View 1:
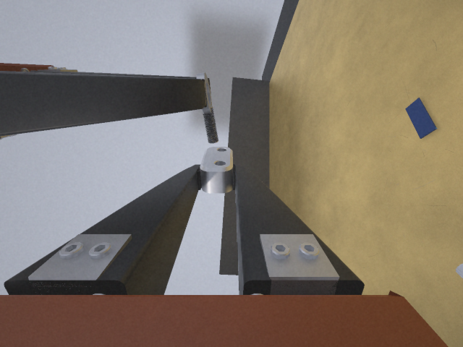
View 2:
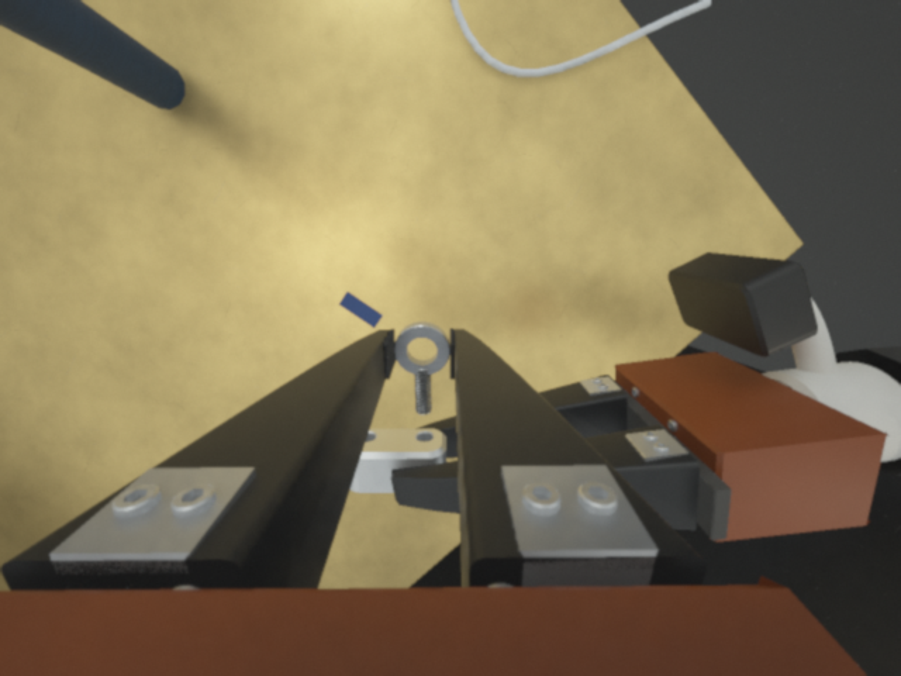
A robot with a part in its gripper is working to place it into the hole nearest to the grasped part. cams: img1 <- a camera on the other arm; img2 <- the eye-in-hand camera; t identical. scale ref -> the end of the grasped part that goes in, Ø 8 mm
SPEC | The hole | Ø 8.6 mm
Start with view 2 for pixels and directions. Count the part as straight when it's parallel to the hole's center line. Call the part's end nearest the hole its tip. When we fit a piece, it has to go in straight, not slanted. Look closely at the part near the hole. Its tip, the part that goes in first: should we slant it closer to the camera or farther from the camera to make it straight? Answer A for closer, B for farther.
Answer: A
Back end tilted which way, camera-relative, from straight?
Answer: Toward the camera.
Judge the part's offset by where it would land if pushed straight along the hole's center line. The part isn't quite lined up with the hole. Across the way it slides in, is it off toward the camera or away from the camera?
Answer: toward
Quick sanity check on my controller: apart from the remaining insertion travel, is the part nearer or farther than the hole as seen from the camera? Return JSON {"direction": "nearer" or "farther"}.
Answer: {"direction": "nearer"}
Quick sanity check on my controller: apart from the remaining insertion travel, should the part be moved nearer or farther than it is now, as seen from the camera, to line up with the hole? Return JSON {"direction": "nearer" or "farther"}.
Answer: {"direction": "farther"}
